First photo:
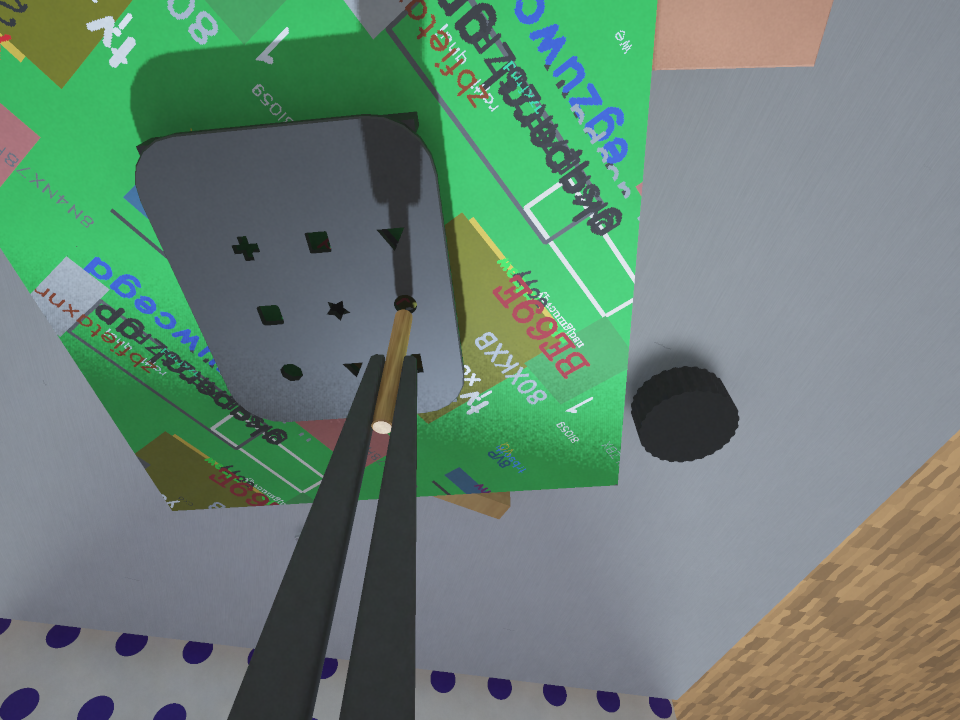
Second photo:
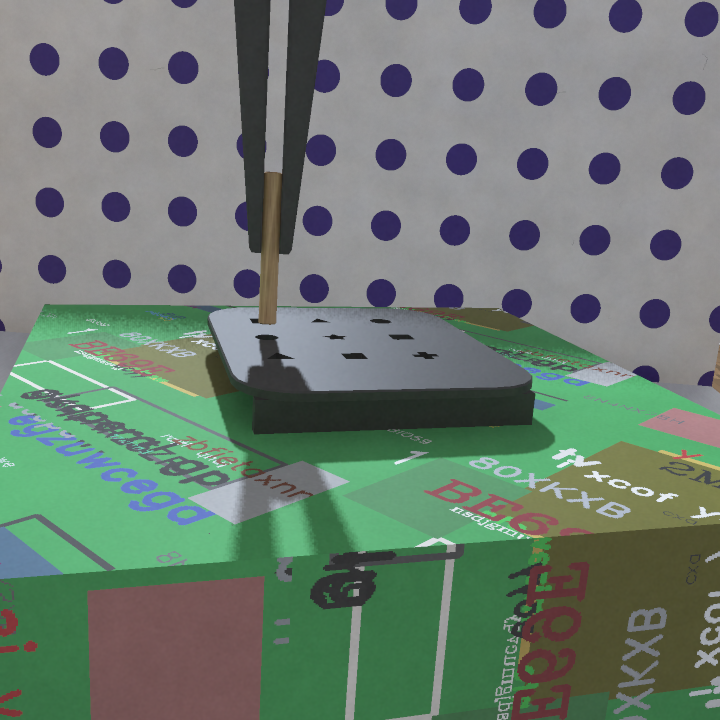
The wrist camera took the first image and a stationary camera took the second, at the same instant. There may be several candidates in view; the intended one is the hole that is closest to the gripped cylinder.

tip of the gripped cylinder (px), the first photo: [404, 315]
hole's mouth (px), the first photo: [405, 304]
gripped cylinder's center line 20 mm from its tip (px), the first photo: [393, 369]
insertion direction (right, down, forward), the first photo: [0.00, -0.59, 0.81]
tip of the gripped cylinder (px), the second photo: [267, 323]
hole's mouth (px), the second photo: [266, 337]
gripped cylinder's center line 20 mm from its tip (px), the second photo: [270, 244]
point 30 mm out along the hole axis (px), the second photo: [270, 217]
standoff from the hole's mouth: 3.2 mm
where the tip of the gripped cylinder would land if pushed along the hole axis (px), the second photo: [266, 336]
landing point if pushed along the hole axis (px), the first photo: [405, 309]
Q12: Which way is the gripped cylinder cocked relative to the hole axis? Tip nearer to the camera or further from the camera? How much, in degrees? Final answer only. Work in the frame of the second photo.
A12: 5.9° nearer
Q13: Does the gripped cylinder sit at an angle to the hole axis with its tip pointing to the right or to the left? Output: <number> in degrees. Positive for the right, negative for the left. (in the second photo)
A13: -0.3
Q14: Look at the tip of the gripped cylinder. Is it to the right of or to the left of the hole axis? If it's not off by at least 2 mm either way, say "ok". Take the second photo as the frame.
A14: ok
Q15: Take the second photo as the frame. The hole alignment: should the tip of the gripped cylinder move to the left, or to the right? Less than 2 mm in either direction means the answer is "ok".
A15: ok
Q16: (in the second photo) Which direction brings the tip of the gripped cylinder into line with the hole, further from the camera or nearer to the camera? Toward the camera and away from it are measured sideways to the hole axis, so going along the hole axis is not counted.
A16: nearer
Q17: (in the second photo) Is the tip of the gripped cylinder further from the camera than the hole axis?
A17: yes
